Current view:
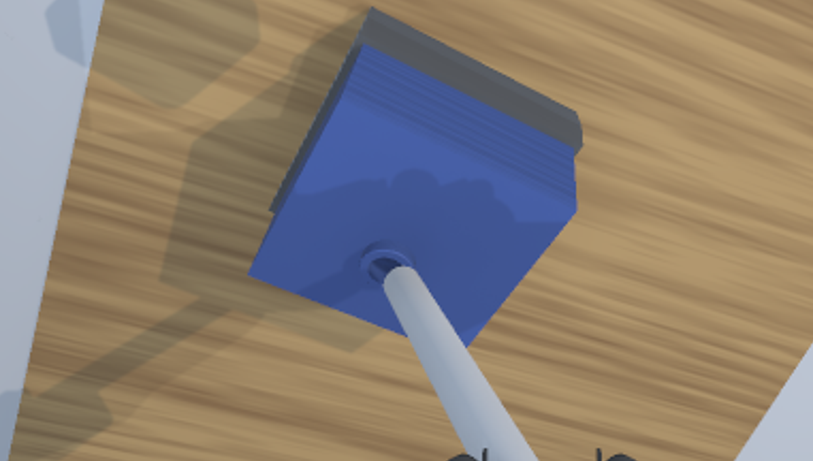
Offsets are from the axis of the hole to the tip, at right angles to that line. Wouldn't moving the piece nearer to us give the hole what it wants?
No
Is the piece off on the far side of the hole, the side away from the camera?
No
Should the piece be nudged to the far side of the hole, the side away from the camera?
Yes
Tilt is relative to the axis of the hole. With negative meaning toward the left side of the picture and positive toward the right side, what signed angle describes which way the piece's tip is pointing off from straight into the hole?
-16°
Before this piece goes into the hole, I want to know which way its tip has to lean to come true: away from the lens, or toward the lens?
Toward the lens
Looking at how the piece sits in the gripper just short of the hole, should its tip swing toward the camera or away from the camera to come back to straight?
Its tip should swing 26° toward the camera.
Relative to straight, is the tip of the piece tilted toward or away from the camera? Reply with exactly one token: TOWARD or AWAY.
AWAY
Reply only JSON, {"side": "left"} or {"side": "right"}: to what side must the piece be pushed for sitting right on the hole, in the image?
{"side": "left"}
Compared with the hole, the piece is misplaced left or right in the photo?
Right
